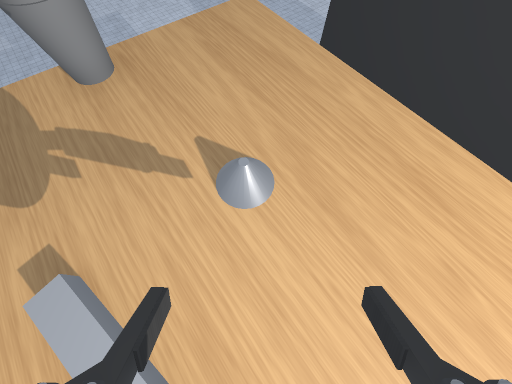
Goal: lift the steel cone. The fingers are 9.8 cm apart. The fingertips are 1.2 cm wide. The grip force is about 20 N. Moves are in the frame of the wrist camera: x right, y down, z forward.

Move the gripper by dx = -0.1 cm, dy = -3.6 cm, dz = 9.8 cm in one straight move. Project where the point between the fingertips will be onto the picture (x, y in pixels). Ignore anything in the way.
[261, 209]

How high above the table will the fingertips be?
2.3 cm

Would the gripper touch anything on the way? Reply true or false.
false
